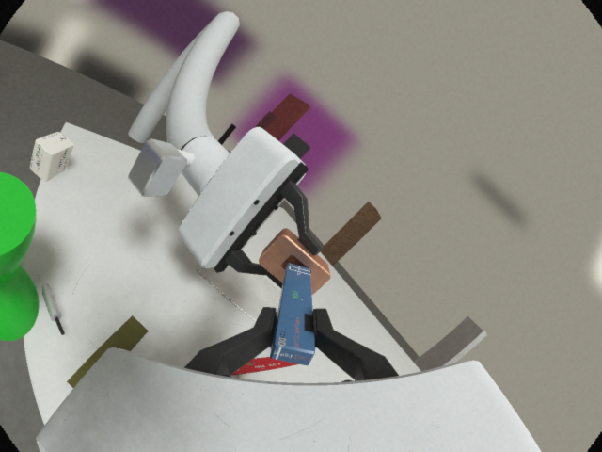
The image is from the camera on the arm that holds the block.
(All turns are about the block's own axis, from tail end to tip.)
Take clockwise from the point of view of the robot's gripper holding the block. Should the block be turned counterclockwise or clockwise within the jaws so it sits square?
Counterclockwise
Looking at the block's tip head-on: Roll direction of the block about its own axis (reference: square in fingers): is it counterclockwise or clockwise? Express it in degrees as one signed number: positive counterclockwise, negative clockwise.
16.0
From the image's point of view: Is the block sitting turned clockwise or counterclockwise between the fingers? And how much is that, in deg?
Clockwise, 16.0 deg
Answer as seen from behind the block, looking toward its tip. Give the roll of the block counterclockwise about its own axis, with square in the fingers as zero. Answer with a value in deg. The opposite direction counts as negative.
-16.0
